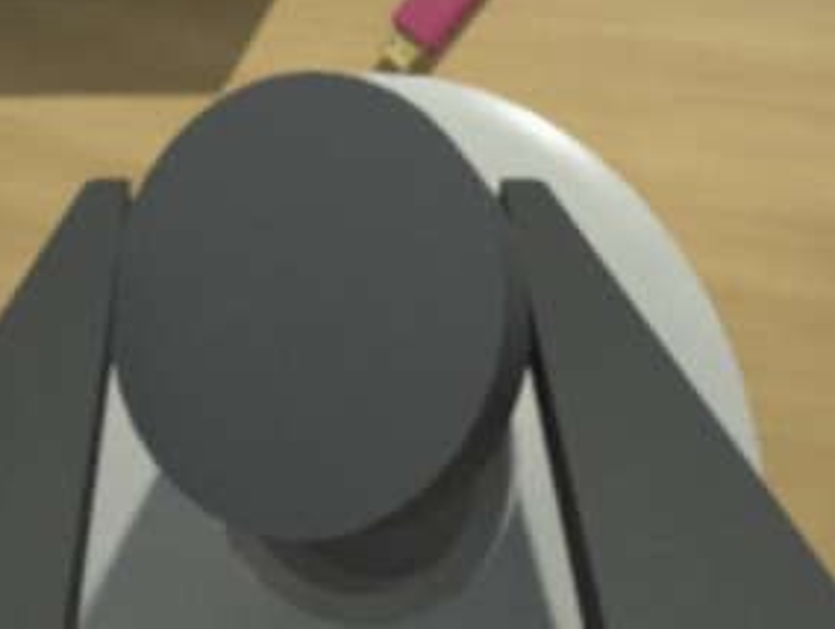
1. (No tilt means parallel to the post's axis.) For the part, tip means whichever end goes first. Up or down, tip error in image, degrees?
Down 2.9°
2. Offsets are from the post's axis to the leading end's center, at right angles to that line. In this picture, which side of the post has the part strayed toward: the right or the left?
It has strayed toward the right.
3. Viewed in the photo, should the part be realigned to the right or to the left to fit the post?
Left
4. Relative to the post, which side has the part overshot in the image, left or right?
Right
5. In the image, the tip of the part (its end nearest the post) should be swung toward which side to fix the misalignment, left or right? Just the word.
left
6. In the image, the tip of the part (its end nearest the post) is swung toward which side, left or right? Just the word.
right
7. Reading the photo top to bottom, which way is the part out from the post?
Toward the top
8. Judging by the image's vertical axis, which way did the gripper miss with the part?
Up
